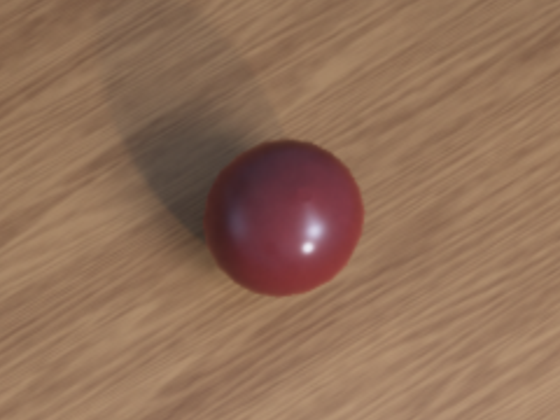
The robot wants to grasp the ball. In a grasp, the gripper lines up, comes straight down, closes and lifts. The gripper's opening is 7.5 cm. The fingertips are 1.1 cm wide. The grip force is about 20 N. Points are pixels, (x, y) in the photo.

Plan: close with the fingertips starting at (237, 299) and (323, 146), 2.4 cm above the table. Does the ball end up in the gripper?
Yes.
